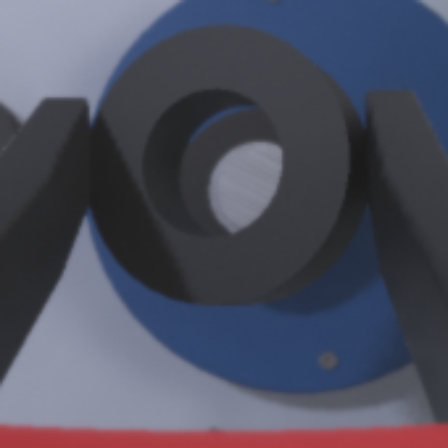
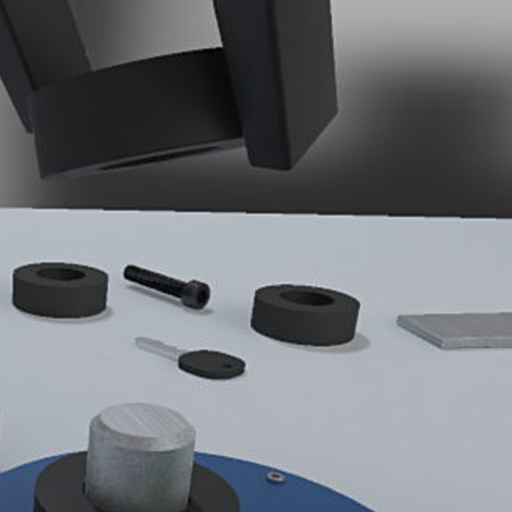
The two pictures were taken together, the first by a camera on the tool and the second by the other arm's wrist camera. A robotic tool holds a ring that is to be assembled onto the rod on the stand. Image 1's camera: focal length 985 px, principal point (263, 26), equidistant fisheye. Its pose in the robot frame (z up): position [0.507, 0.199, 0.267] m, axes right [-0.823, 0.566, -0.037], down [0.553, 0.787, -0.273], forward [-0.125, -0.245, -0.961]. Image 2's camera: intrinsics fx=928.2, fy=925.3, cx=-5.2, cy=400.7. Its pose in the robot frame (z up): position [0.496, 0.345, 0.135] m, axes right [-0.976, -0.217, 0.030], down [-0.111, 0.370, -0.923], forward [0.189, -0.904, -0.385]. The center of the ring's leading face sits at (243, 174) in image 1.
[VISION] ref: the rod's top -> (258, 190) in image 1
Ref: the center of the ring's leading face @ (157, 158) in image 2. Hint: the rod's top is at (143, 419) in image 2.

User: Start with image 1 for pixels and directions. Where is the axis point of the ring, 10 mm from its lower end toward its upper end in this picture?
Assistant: (219, 165)

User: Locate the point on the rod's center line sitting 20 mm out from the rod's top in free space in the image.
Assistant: (254, 178)

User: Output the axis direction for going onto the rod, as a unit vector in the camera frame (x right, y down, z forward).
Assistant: [0.04, 0.27, 0.96]

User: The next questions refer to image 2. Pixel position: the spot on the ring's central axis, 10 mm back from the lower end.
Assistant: (149, 100)

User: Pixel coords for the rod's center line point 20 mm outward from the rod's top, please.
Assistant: (153, 322)

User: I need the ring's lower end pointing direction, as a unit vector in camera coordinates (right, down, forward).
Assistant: [0.17, 0.97, 0.17]

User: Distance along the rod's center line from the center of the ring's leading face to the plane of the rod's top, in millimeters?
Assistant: 51 mm

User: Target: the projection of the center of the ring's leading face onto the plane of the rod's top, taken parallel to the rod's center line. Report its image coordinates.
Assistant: (132, 422)

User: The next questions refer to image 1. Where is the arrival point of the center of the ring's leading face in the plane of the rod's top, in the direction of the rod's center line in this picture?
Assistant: (257, 204)

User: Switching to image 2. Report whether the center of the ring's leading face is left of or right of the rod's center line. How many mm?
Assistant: Left, 2 mm

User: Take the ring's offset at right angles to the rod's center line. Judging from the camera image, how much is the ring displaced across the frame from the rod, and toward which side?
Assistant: 2 mm toward the left

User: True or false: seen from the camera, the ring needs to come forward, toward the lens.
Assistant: False

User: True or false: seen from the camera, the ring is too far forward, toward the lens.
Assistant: True

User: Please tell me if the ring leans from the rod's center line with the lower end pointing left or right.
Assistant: Right

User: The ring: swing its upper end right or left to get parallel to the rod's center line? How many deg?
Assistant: Right, 13°

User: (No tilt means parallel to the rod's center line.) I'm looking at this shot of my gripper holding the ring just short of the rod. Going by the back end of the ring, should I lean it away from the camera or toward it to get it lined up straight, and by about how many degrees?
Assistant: Toward the camera, 10°

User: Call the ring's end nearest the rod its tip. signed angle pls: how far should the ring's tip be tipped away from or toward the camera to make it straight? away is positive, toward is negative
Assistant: +10°

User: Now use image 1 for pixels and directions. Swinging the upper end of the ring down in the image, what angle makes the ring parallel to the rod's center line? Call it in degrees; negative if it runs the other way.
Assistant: 0
